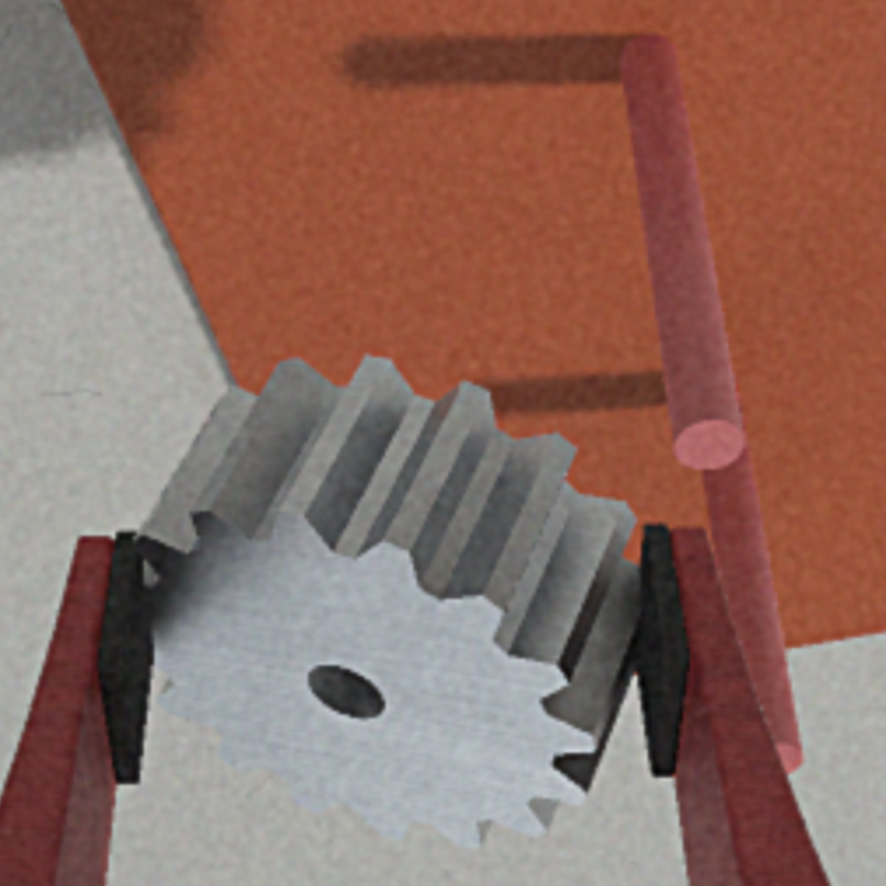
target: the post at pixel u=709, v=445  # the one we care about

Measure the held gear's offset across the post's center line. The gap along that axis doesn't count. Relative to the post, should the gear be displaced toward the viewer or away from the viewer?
Away from the viewer
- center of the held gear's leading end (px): [420, 540]
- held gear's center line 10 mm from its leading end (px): [376, 629]
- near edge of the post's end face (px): [708, 420]
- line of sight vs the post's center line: 45.9°
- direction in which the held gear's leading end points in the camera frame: [0.37, -0.75, 0.55]
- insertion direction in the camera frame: [-0.01, -0.78, 0.63]

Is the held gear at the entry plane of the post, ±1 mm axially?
no
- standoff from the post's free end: 14 mm
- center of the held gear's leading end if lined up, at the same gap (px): [728, 565]
